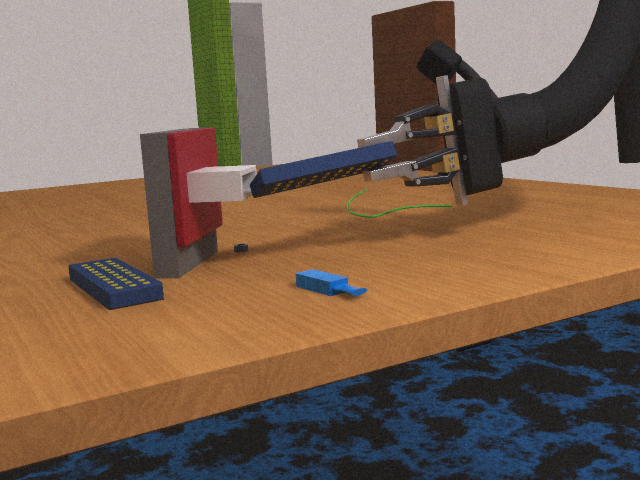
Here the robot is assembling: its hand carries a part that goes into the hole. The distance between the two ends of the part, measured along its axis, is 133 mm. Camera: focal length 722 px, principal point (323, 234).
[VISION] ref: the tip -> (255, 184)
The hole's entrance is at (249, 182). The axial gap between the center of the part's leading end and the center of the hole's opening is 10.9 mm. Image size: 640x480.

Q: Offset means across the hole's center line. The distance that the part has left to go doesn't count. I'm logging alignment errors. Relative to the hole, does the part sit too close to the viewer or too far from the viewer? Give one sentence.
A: It sits too close to the viewer.
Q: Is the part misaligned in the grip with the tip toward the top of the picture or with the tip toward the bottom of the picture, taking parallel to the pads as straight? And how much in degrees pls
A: 0.0 degrees
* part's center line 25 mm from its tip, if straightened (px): (283, 183)
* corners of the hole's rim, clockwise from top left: (242, 175), (255, 170), (256, 188), (243, 194)
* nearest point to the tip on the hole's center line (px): (261, 181)
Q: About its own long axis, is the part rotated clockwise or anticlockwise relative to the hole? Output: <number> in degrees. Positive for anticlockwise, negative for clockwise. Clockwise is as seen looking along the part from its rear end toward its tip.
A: -20.4
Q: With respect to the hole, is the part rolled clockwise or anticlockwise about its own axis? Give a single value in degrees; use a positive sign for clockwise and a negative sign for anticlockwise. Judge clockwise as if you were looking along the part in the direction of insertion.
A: 20.4
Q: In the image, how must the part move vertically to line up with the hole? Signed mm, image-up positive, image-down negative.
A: +2 mm
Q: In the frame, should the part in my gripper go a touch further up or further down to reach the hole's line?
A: up
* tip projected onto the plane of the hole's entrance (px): (243, 184)
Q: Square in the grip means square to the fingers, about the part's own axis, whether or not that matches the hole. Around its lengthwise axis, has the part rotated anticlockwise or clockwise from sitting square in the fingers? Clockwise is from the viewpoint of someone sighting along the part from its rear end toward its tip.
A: clockwise
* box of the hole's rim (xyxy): [242, 170, 256, 194]
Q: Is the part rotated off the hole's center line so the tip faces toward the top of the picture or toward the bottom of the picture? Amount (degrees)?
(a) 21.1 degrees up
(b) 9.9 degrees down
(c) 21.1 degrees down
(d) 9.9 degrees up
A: b
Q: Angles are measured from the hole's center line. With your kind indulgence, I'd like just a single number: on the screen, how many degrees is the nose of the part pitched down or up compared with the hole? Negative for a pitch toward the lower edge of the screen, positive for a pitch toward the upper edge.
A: -9.9°
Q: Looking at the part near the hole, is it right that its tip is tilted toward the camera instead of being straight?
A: Yes
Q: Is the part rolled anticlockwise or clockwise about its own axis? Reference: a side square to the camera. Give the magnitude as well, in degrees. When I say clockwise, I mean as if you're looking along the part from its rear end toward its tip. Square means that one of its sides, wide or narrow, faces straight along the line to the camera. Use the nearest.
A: 14.1 degrees clockwise
